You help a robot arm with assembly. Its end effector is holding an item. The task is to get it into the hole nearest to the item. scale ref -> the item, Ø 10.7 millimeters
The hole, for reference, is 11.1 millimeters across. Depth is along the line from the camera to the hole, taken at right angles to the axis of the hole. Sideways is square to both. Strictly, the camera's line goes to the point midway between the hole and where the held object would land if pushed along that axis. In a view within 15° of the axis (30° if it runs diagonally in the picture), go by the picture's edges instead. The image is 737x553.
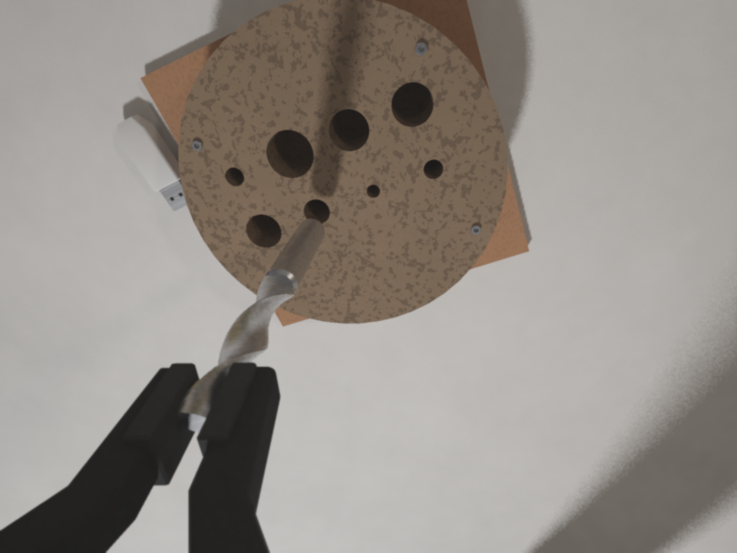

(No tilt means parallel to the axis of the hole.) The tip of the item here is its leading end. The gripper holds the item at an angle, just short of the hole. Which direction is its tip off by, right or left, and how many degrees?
Right, 2 degrees
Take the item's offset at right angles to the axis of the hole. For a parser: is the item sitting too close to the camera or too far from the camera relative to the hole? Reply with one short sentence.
It is too far from the camera.
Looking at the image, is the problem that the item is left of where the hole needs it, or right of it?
It's right of it.
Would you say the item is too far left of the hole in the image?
No
